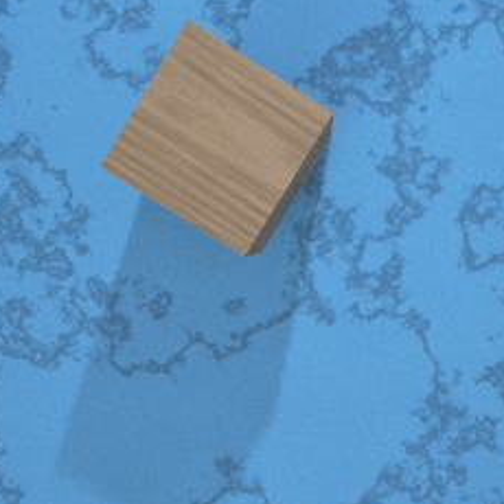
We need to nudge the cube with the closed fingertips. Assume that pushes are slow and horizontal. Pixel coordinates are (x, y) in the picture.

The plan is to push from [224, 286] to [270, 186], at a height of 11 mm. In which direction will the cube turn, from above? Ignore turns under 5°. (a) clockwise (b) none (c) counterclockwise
c
